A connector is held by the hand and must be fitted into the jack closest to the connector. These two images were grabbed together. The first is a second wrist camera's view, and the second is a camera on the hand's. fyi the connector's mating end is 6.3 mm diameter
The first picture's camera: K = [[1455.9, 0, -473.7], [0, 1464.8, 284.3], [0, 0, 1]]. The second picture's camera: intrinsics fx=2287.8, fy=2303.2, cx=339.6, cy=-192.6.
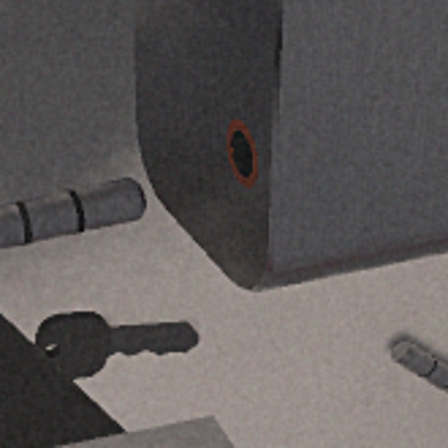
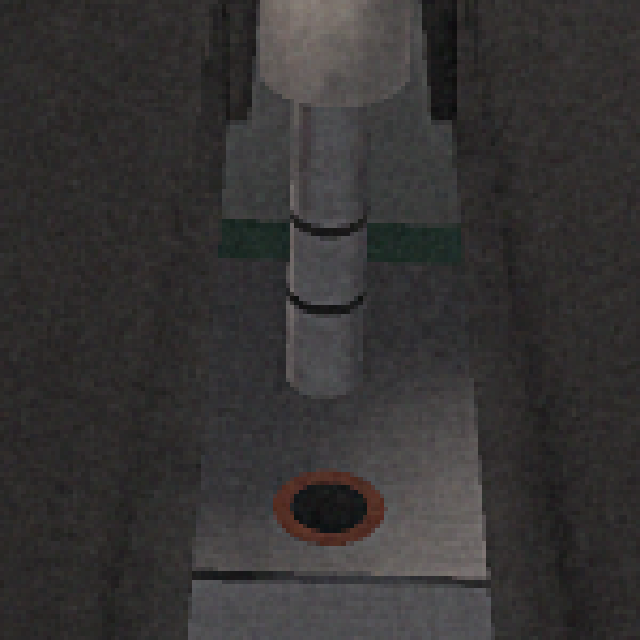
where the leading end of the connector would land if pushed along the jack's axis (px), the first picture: x=256, y=172
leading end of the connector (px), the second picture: x=323, y=383

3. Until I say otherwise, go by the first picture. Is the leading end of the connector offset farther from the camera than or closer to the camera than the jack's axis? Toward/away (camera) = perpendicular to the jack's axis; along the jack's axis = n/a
closer

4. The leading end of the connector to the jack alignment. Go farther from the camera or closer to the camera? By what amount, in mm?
farther, 3 mm
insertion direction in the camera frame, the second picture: [-0.03, 0.93, 0.38]
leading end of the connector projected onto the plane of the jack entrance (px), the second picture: x=317, y=539
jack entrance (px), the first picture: x=242, y=153
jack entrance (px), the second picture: x=329, y=507
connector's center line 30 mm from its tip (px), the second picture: x=333, y=70
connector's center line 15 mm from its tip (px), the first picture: x=34, y=220
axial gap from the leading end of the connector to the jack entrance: 16 mm
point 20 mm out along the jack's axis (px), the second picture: x=336, y=317
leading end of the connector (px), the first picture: x=139, y=197
